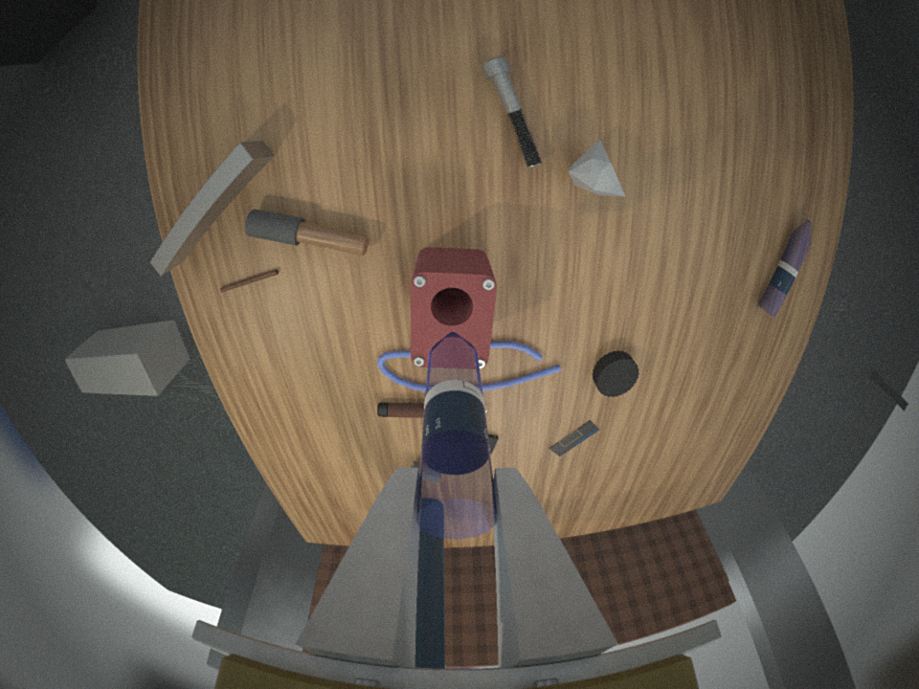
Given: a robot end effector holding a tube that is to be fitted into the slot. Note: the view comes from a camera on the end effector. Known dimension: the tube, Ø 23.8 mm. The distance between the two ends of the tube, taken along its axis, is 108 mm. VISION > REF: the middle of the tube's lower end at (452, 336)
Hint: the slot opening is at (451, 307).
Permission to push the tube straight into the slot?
Yes. It's lined up and straight, so slide it straight in.
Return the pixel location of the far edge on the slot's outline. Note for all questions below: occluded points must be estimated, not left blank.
(452, 325)
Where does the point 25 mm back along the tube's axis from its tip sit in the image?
(453, 363)
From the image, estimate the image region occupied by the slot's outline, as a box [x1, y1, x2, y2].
[430, 287, 473, 325]
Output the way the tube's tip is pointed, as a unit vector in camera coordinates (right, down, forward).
[-0.02, -0.51, 0.86]
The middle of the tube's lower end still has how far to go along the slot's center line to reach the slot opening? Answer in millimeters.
36.6 mm
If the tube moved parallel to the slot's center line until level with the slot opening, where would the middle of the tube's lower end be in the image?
(452, 307)
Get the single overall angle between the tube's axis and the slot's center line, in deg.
0
